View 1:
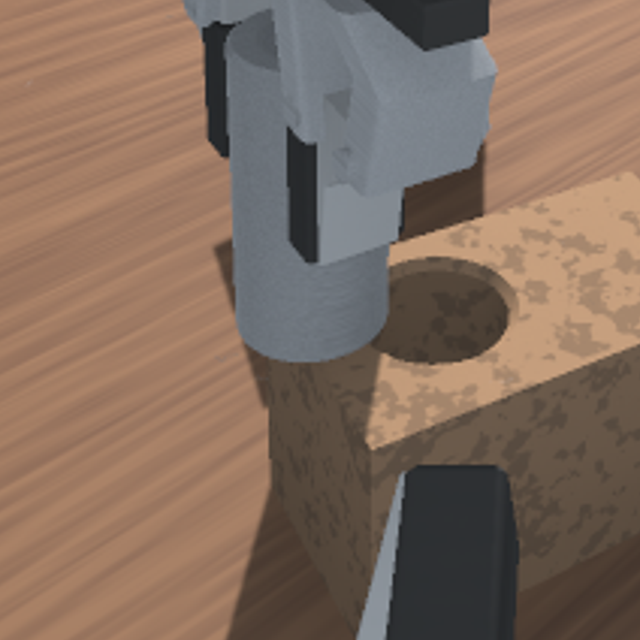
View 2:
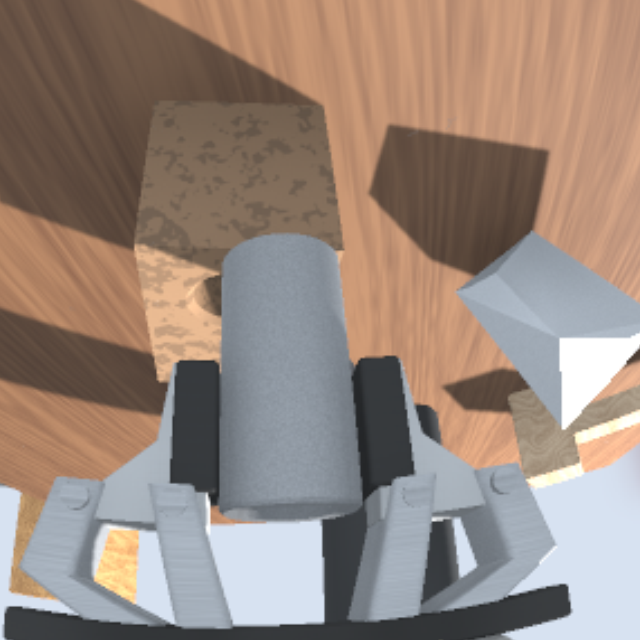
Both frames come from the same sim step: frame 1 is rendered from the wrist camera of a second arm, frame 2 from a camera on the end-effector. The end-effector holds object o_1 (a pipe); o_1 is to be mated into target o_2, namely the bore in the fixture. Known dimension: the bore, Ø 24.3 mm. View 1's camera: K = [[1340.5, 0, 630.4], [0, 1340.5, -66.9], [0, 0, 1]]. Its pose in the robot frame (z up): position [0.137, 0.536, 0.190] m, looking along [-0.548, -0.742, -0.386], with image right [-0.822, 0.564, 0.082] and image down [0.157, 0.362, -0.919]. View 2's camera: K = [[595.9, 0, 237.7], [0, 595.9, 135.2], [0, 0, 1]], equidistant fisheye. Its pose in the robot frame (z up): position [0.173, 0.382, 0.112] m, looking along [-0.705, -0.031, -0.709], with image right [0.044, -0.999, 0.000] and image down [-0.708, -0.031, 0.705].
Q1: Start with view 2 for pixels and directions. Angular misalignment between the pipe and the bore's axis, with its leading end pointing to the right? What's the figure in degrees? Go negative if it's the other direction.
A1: 0
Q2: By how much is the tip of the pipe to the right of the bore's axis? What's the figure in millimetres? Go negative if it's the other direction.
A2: 7.8
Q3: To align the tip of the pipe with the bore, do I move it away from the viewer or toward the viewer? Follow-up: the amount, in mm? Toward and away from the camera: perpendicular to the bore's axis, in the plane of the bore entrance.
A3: 18.4 mm away
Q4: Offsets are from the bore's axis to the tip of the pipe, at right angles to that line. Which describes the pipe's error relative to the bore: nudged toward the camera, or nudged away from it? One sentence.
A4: It's nudged toward the camera.
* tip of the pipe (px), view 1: (313, 312)
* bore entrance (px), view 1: (436, 307)
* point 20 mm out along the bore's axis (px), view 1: (439, 206)
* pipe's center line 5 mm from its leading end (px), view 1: (312, 286)
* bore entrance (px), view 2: (245, 302)
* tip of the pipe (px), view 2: (280, 267)
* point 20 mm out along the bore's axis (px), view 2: (246, 382)
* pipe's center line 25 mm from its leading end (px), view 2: (285, 380)
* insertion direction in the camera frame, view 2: [0.00, -0.71, 0.71]
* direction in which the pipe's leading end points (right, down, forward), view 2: [0.00, -0.71, 0.71]
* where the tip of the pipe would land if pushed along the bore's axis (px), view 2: (280, 258)
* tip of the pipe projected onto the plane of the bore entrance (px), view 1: (313, 322)
